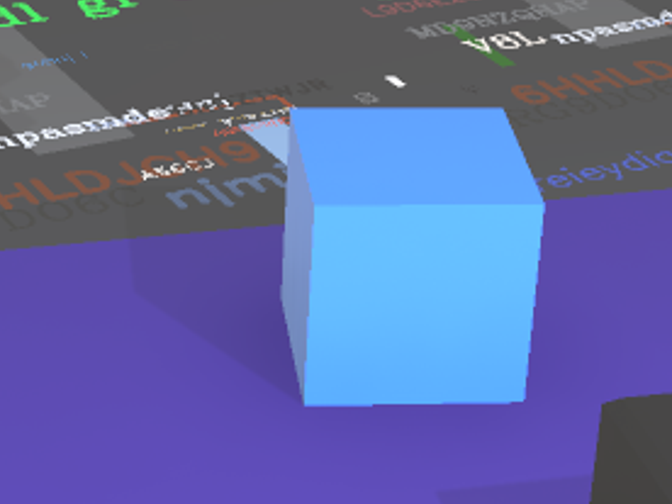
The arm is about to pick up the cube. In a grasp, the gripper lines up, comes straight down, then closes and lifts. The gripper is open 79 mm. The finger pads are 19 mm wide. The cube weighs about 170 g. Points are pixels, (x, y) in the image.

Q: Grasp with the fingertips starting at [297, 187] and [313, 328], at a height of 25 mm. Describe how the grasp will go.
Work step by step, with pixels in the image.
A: Way in: clear.
The fingers overlap it by 32 mm from their tips.
Width at the pads: 56 mm
Once gripped, the pads press on it head-on.
Weight: about 170 g
Center of mass: [405, 253], 26 mm horizontally from the middle of where it's gripped
The pads can hold that.
Answer: It's held firmly, and lifts cleanly.
